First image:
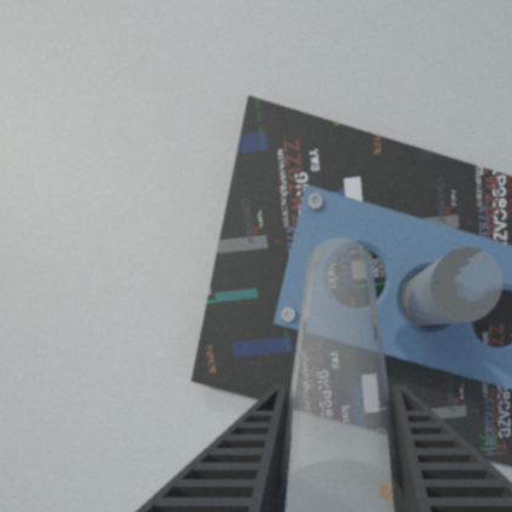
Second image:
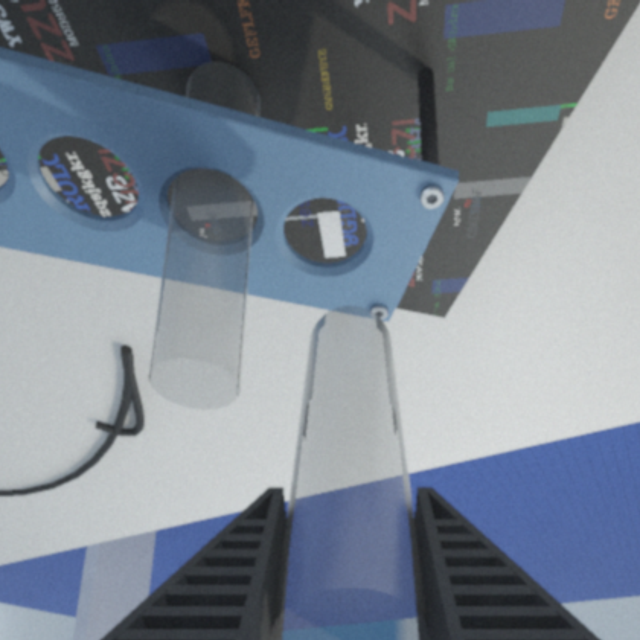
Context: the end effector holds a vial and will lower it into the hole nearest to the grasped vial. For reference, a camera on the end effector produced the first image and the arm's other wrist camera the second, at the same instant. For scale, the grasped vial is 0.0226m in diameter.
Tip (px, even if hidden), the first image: (339,270)
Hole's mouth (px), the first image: (357,277)
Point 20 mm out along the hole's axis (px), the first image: (359,271)
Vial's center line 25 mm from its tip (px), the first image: (339,303)
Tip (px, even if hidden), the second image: (350,346)
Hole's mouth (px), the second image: (325,239)
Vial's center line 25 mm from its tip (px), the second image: (350,388)
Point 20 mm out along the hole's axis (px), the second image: (323,294)
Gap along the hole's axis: 39 mm
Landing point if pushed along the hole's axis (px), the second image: (351,234)
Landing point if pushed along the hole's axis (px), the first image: (339,282)

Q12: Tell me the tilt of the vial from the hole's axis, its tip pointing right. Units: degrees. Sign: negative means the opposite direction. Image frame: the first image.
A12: 0

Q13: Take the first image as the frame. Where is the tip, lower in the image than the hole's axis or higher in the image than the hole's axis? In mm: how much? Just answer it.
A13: 2 mm lower

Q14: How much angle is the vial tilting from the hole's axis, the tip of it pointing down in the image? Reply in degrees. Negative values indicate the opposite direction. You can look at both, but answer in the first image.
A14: -30

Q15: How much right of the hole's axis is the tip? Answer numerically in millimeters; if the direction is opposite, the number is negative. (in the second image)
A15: 8

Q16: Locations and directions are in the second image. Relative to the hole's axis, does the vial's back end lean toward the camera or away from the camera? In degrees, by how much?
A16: 30° toward

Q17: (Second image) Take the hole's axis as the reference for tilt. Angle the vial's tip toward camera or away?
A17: toward
